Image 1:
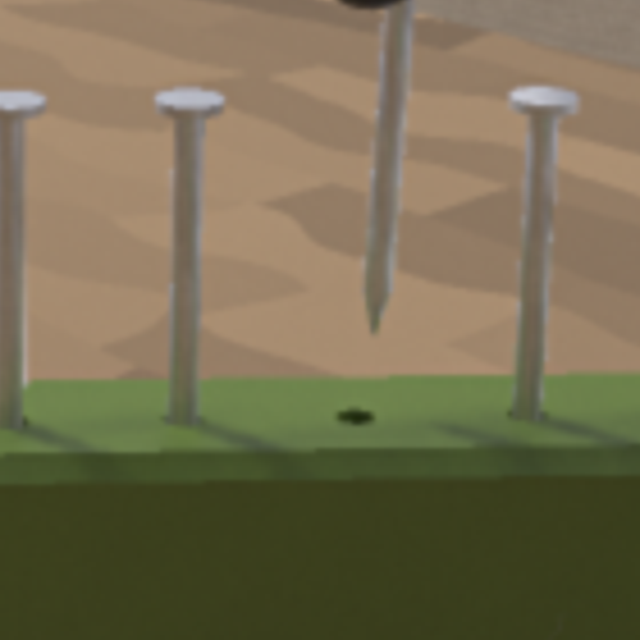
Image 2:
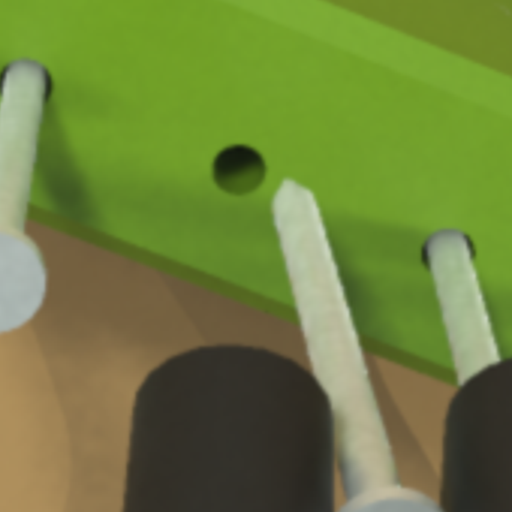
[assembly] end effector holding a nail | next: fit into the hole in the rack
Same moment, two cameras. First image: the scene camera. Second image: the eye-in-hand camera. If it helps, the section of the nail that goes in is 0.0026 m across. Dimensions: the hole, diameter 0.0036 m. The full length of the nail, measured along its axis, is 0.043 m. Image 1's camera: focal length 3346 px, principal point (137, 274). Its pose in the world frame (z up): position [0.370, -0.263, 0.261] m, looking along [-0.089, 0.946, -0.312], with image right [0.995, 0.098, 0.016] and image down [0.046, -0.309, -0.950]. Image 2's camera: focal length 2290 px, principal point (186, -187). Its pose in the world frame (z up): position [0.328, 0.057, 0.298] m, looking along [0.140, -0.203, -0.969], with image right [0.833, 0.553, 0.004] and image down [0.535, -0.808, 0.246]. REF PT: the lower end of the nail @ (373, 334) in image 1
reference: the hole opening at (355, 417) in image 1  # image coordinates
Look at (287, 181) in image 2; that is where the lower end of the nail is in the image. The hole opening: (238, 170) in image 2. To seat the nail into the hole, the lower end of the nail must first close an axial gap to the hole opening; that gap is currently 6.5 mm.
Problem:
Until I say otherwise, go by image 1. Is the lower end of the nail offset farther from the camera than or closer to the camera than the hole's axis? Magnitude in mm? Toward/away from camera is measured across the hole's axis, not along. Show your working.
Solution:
Image 1: tip at (373, 334), hole at (355, 417)
Image 2: tip at (287, 181), hole at (238, 170)
Let g be the gap along the axis, d the offset away from image 1's camera, and s the offset to the right in image 1
s ≈ 1.3 mm
In image 1 it looks 7.2 mm out along the axis: 0.94 g + 0.35 d = 7.2
In image 2 it looks 0.9 mm out along the axis: 0.39 g - 0.74 d + 0.54 s = 0.9
Solving: g = 6.5 mm, d = 3.2 mm
Final answer: 3.2 mm farther
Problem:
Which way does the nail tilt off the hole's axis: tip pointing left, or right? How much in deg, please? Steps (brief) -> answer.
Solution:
Tip at (373, 334)
20 mm back along its center line: (391, 109)
If it were straight, that would be at (382, 112)
The difference has a component of 8.7 px right
At about 11.78 px/mm, that's 8.7 / 11.78 = 0.7 mm
Its rear end leans asin(0.7 / 20) = 2° that way, so its tip points left
Final answer: 2 deg left
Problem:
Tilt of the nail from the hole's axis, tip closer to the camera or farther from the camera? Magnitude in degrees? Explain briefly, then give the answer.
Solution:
Tip at (373, 334)
20 mm back along its center line: (391, 109)
If it were straight, that would be at (382, 112)
The difference has a component of 3.2 px farther from the camera
At about 3.1 px/mm, that's 3.2 / 3.1 = 1.0 mm
Its rear end leans asin(1.0 / 20) = 3° that way, so its tip points closer to the camera
Final answer: 3 deg closer
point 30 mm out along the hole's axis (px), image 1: (368, 81)
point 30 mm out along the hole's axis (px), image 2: (253, 397)
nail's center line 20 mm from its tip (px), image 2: (326, 322)
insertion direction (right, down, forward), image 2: [0.00, -0.25, 0.97]
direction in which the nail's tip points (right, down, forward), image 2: [-0.06, -0.22, 0.97]
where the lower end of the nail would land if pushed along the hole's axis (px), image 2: (282, 141)
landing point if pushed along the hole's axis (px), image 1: (370, 404)
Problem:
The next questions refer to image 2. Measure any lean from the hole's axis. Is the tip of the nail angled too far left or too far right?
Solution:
Too far left
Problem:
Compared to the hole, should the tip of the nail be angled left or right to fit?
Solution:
Right.
